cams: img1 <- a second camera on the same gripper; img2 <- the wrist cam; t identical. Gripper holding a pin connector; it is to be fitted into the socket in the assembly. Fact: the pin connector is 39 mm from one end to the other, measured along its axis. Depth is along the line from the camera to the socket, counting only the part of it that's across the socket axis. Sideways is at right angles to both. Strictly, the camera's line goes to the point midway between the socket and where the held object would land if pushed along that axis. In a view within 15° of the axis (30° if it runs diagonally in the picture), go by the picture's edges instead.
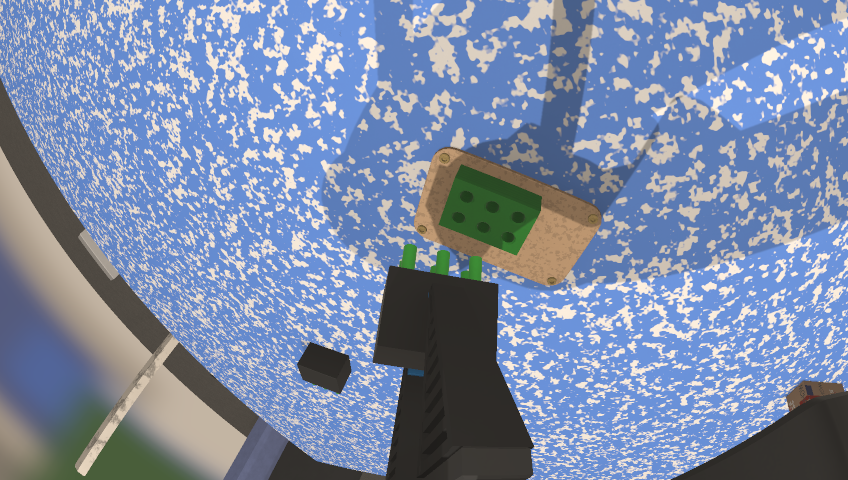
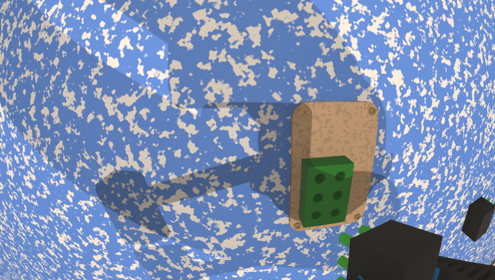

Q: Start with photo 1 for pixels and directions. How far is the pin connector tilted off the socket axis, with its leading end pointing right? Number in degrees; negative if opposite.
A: -14

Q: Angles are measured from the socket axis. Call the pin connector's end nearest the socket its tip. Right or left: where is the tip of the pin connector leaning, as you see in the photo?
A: left

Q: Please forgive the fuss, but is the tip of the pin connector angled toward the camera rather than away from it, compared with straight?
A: Yes

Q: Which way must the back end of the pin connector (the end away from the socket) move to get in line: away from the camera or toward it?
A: Toward it

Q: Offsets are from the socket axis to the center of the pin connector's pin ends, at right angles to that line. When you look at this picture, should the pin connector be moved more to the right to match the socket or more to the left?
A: right

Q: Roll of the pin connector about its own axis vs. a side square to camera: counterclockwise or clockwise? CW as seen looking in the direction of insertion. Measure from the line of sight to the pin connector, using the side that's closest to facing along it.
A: Clockwise
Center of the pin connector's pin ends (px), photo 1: (440, 261)
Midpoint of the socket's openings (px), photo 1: (487, 218)
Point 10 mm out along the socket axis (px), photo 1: (483, 231)
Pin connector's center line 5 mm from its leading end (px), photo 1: (438, 273)
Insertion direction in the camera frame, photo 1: [0.29, -0.61, 0.74]
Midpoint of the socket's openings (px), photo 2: (328, 197)
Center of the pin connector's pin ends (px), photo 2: (350, 255)
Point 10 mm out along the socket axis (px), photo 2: (335, 206)
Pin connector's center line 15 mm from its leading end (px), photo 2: (373, 268)
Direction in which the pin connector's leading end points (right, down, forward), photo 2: [-0.29, -0.01, 0.96]
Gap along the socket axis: 35.1 mm
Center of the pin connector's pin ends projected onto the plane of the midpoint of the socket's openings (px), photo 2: (327, 215)
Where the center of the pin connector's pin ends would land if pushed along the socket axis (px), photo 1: (460, 209)

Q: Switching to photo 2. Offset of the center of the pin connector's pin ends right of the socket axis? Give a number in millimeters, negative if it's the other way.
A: -6.1
